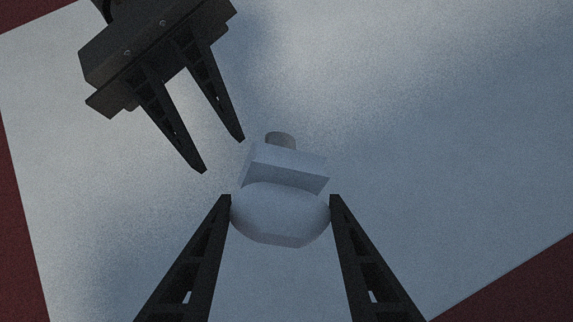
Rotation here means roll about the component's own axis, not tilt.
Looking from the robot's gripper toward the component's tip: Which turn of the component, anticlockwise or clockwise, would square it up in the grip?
Anticlockwise
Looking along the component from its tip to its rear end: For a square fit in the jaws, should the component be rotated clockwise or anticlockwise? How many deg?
Clockwise, 18°
